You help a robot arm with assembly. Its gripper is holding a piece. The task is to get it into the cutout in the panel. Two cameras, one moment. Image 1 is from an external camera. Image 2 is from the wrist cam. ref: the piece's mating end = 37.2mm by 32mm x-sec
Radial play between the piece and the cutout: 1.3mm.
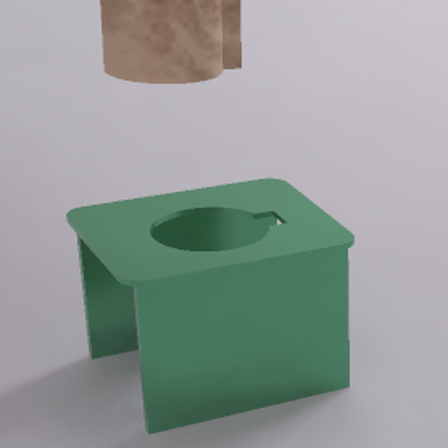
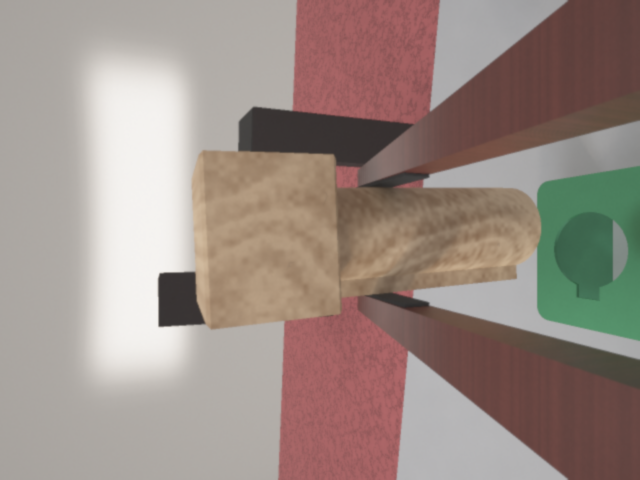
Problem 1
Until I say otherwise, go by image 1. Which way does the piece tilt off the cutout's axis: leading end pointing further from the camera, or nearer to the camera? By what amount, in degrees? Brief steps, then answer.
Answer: If it were straight, the piece would be seen about 74° from end-on
It's seen about 76° from end-on
Its tail end leans 76 - 74 = 2° further from the camera, so its leading end points nearer to the camera
Answer: nearer, 2°
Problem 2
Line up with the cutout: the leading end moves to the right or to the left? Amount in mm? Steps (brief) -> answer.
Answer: Leading end at [163, 69], cutout at [209, 228]
Gap along the axis ≈ 48.2 mm
Pushed straight in, it lands at [175, 231]
Its miss has a component of 34.7 px to the left
Scale that way ≈ 3.49 px/mm
Offset = 34.7 / 3.49 = 9.9 mm
Answer: right, 9.9 mm
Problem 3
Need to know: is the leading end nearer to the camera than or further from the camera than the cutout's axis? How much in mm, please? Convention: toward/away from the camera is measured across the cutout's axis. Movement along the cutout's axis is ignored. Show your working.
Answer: Image 1: leading end at [163, 69], cutout at [209, 228]
Image 2: leading end at [506, 226], cutout at [587, 249]
Let g be the gap along the axis, d the offset away from image 1's camera, and s the offset to the right in image 1
s ≈ -10.0 mm
In image 1 it looks 44.0 mm out along the axis: 0.93 g + 0.38 d = 44.0
In image 2 it looks 27.2 mm out along the axis: 0.6 g - 0.75 d + 0.29 s = 27.2
Solving: g = 48.0 mm, d = -1.7 mm
Answer: nearer, 1.7 mm
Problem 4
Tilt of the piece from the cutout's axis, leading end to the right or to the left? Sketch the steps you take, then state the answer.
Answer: Leading end at [163, 69]
10 mm back along its center line: [162, 33]
If it were straight, that would be at [161, 33]
The difference has a component of 1.2 px to the right
At about 3.76 px/mm, that's 1.2 / 3.76 = 0.3 mm
Its tail end leans asin(0.3 / 10) = 2° that way, so its leading end points to the left
Answer: left
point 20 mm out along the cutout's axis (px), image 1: [206, 163]
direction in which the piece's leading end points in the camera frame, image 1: [-0.07, 0.90, 0.43]
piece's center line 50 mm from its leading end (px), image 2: [402, 231]
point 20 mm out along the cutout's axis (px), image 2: [554, 250]
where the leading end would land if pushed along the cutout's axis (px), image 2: [591, 228]
